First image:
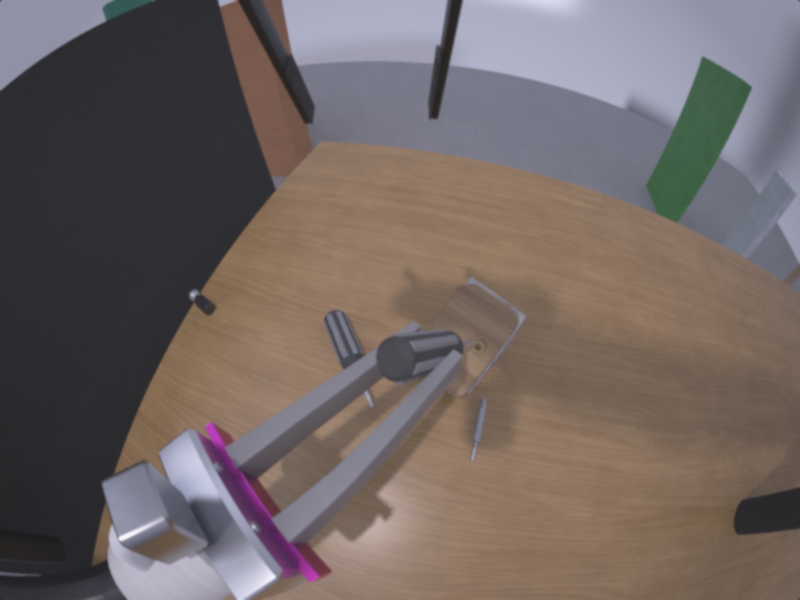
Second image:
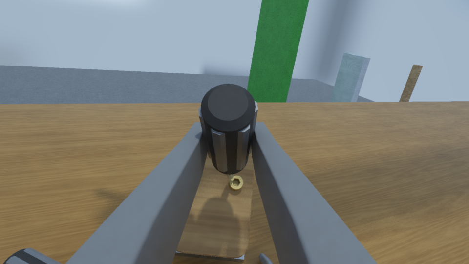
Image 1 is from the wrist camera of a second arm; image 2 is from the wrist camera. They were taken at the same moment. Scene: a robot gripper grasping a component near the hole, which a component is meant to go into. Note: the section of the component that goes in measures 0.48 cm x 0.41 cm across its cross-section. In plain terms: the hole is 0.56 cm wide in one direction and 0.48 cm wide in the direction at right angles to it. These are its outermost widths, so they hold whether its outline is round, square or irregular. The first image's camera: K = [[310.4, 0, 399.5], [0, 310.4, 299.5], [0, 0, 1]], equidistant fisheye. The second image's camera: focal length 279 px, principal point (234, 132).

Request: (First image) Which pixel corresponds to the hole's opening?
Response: (477, 347)

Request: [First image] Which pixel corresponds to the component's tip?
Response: (471, 342)

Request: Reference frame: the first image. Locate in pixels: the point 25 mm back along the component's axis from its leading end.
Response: (458, 345)

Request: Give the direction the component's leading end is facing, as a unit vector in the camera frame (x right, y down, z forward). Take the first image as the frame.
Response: [0.56, 0.04, 0.82]

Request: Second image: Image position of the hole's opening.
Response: (236, 182)

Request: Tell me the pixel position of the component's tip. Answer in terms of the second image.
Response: (230, 176)

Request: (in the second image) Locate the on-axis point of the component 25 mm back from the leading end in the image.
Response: (230, 165)

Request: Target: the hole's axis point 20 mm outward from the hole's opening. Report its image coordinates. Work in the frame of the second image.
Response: (239, 176)

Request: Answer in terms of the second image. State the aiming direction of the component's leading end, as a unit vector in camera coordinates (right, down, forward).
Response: [0.00, 0.42, 0.91]

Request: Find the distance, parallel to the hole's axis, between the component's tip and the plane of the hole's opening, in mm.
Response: 5.8 mm

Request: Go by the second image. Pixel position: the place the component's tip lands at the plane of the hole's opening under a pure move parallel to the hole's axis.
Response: (229, 178)

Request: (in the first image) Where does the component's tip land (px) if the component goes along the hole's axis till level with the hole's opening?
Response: (474, 340)

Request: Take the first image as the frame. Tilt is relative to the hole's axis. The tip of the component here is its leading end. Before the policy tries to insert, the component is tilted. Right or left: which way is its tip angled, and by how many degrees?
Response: Right, 3.2 degrees

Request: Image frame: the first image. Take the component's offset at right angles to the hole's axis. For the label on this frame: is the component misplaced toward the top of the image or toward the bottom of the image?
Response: Top

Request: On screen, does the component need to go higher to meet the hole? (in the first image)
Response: No

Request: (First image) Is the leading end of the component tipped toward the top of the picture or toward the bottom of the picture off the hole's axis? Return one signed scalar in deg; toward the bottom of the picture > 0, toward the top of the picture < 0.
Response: 6.5

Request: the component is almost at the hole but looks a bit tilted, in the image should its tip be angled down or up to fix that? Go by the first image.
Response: its tip should be angled up.

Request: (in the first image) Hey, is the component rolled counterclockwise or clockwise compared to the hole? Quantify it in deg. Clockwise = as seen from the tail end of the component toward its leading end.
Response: Can't tell exactly from this view: probably between 6.0° clockwise and 31.0° counterclockwise. A closer look or another angle would help.

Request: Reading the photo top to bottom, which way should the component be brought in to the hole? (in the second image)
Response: Toward the bottom

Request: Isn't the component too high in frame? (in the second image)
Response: Yes

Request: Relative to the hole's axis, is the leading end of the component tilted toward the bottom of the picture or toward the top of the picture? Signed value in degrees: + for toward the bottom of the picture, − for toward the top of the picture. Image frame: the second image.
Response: 4.4
